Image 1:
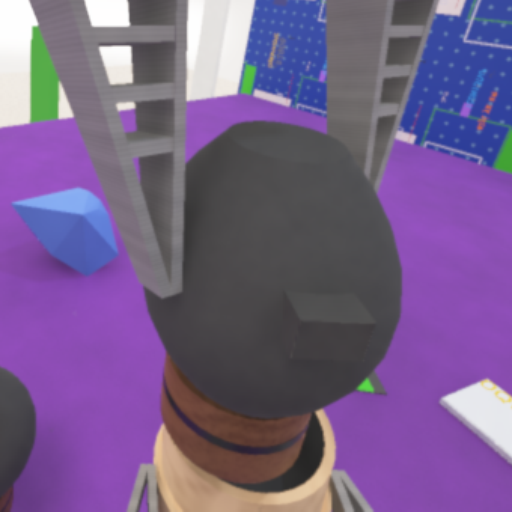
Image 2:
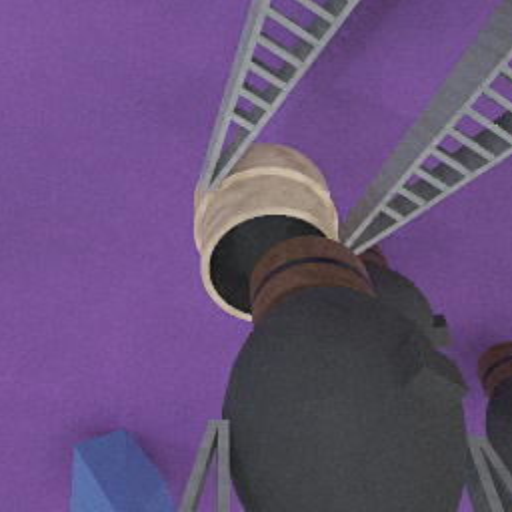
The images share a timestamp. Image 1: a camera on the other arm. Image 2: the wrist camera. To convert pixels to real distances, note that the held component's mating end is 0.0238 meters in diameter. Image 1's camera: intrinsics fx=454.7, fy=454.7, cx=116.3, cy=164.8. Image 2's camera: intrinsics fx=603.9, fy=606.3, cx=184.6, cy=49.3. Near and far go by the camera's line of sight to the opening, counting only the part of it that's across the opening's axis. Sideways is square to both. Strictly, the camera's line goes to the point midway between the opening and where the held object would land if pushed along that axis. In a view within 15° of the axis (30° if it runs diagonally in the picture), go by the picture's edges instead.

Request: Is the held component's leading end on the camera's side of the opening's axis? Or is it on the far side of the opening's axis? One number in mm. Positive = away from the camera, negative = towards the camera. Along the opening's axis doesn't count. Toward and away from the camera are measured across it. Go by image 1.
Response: -5.8
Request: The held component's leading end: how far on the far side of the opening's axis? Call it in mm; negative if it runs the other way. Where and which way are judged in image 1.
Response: -5.8
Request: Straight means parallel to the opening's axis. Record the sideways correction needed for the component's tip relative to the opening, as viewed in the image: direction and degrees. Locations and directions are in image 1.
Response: Right, 3°
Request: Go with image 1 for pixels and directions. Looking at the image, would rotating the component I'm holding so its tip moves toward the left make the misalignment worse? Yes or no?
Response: Yes
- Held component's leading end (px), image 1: [228, 416]
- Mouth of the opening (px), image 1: [246, 417]
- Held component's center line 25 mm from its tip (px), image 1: [252, 299]
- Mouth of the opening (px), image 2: [272, 267]
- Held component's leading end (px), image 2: [308, 283]
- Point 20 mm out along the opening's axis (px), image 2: [286, 344]
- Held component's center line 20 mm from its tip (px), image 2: [325, 363]
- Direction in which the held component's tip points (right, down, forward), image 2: [0.04, -0.32, 0.95]
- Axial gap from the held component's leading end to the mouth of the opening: 5.6 mm
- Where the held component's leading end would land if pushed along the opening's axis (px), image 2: [303, 263]
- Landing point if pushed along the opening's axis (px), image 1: [224, 439]
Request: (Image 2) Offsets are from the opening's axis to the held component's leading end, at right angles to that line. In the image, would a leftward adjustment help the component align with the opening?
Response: Yes
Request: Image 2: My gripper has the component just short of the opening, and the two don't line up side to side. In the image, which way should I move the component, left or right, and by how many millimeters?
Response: Left, 6.5 mm
